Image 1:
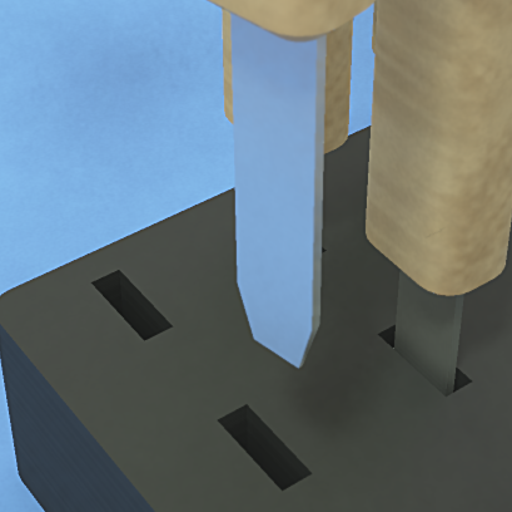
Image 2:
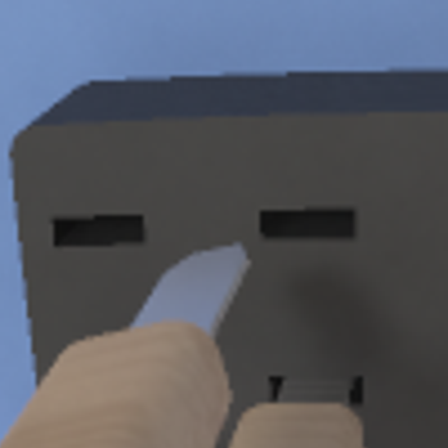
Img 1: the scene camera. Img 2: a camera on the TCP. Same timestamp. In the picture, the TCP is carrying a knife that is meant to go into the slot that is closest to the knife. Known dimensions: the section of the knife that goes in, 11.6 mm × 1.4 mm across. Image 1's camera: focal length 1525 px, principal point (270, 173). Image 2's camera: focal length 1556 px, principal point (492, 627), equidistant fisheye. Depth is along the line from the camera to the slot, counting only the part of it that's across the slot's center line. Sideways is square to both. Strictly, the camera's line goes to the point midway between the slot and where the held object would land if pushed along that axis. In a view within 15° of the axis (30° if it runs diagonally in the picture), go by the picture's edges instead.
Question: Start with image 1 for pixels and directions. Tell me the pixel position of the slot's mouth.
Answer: (263, 446)
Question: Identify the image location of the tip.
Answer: (278, 351)
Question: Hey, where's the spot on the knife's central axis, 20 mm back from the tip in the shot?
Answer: (277, 223)
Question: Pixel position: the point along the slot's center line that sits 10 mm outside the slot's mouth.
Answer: (263, 395)
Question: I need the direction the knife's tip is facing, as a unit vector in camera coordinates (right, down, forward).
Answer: [0.00, 0.78, 0.63]
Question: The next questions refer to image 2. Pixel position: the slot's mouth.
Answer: (308, 224)
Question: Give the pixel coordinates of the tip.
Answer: (216, 251)
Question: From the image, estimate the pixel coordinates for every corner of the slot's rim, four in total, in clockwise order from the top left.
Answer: (259, 210), (356, 208), (357, 239), (261, 240)
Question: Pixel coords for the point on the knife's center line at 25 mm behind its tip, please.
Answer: (183, 309)
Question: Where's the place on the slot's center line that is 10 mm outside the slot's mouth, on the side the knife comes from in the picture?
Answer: (300, 242)
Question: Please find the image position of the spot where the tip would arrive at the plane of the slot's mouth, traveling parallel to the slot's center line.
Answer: (247, 197)
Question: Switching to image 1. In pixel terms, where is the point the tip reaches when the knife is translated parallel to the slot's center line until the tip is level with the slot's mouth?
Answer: (277, 507)
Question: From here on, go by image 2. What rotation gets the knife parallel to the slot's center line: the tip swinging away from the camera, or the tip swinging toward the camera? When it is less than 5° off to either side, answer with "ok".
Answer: ok
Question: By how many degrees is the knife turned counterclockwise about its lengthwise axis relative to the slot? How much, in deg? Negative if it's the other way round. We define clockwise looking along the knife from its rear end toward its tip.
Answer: 11
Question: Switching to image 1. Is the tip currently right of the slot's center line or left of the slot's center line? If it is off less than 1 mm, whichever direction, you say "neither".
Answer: Right
